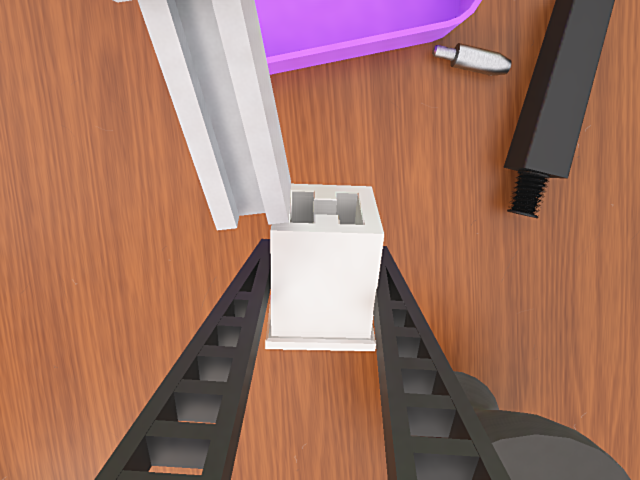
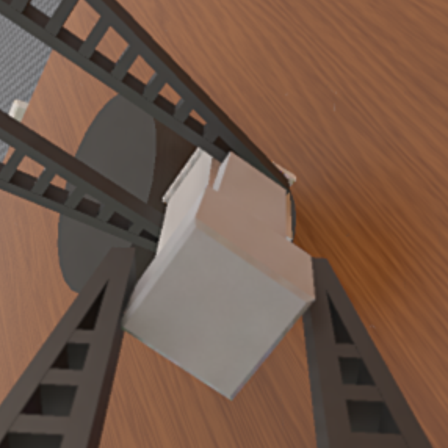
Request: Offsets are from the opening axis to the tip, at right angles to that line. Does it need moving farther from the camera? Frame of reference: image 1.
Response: Yes.
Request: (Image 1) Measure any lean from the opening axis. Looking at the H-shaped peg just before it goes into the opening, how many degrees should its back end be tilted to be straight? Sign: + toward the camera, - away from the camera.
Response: -9°
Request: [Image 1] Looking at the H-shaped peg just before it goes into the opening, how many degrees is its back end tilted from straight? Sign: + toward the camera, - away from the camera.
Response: +9°
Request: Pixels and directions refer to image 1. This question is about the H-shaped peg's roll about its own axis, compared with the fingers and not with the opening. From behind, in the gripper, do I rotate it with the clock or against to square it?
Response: against
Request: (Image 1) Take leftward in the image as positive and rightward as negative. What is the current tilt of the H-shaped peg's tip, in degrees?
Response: -10°
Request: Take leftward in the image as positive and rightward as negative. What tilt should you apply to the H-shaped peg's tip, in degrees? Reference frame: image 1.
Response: 10°
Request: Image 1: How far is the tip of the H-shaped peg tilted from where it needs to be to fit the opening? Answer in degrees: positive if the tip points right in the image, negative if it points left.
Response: +10°
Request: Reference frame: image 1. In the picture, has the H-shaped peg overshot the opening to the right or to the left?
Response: It has overshot to the left.
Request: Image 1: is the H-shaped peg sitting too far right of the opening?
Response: no
